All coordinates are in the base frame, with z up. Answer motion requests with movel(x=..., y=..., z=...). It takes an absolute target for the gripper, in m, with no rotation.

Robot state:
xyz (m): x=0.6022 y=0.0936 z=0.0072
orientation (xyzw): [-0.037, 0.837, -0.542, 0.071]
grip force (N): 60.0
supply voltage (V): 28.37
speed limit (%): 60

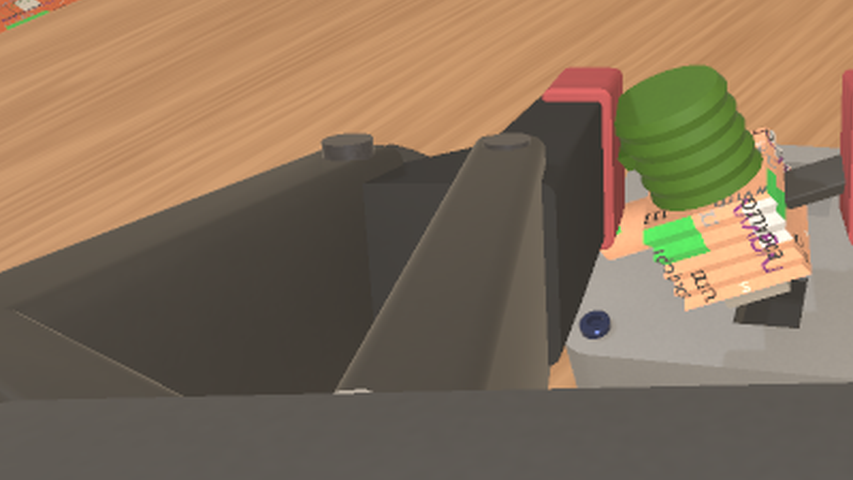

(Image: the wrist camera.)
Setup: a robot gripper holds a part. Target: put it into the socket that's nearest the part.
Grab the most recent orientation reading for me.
[-0.037, 0.837, -0.542, 0.071]
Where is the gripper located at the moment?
x=0.6022 y=0.0936 z=0.0072
